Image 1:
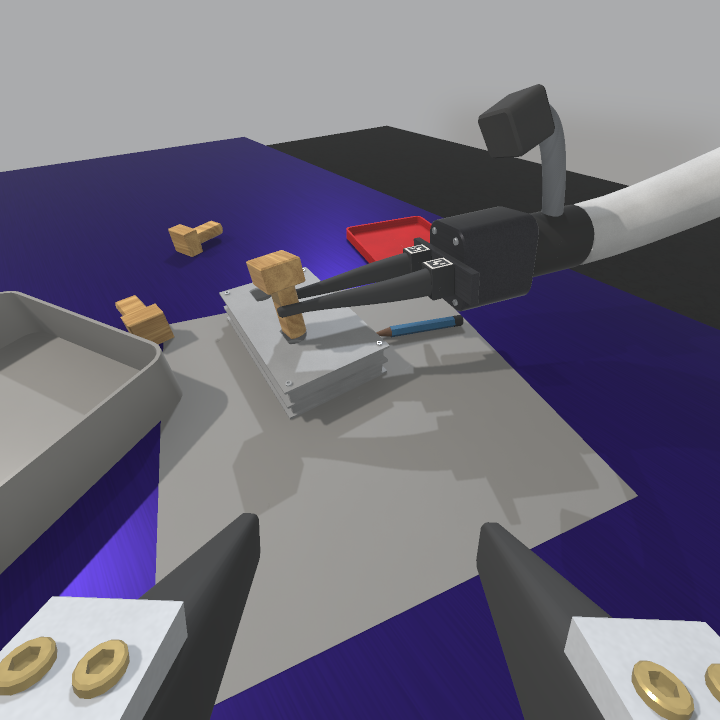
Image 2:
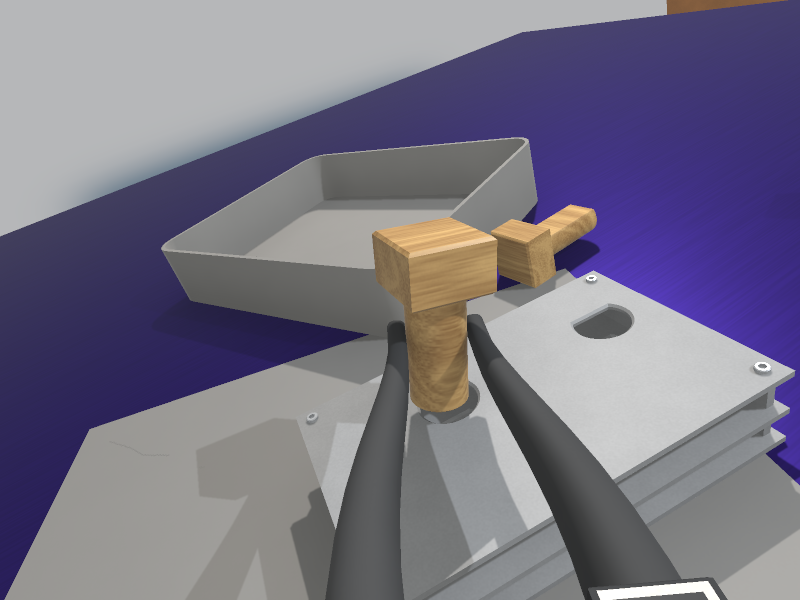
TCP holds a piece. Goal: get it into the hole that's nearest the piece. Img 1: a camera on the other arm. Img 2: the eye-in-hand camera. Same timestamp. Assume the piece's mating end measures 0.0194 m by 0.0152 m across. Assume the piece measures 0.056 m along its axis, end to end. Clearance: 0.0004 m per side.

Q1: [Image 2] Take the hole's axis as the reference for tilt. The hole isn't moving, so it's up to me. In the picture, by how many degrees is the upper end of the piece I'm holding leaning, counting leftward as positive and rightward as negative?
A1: -12°
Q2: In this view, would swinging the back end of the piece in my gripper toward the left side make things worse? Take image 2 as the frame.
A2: No
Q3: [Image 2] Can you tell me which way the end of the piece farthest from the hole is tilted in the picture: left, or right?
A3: Right
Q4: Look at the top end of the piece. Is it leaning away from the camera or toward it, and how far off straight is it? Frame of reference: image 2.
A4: Away from the camera, 6 degrees
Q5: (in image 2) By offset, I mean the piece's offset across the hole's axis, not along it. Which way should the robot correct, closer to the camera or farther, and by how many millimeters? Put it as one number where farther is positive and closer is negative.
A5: +1 mm
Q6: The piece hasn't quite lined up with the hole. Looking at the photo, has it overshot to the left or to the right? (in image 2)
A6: It has overshot to the left.
